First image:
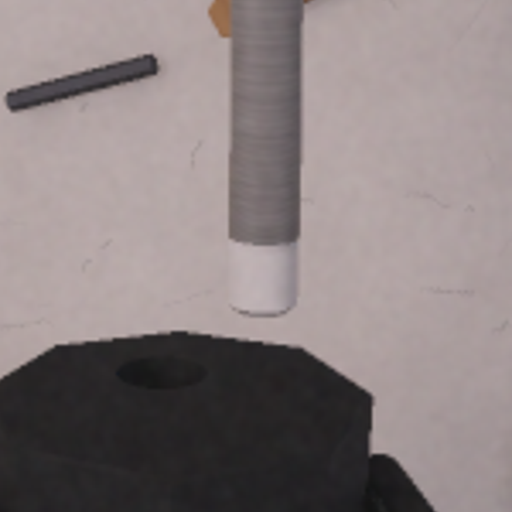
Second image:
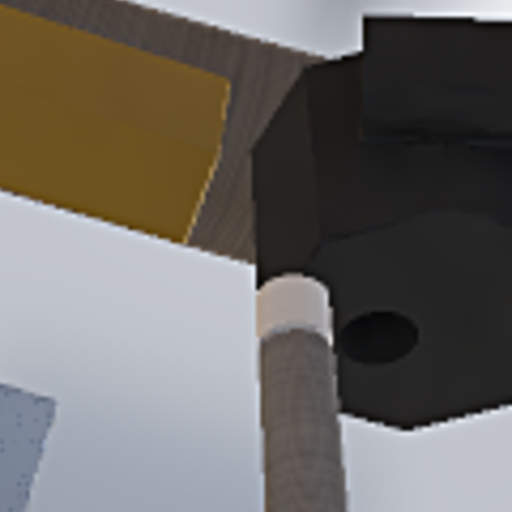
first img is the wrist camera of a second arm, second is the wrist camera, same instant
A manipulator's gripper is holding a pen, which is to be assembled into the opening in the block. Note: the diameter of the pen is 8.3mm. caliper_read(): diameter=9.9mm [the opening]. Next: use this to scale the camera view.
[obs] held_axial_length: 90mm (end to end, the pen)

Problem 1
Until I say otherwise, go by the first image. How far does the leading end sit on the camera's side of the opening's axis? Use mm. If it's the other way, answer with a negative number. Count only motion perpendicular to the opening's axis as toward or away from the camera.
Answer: -11.9
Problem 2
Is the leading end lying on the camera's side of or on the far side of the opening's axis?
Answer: far side
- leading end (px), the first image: (262, 309)
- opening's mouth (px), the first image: (162, 372)
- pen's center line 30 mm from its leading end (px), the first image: (266, 56)
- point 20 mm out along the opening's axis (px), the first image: (162, 194)
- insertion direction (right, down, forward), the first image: [0.01, 0.99, 0.10]
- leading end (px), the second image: (291, 294)
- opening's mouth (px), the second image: (378, 338)
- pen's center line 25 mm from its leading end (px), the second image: (304, 472)
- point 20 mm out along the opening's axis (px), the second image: (394, 471)
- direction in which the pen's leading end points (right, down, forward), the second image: [-0.03, -0.67, 0.74]
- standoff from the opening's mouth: 3.5 mm
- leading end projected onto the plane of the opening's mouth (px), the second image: (289, 271)
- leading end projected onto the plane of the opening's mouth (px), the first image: (261, 337)
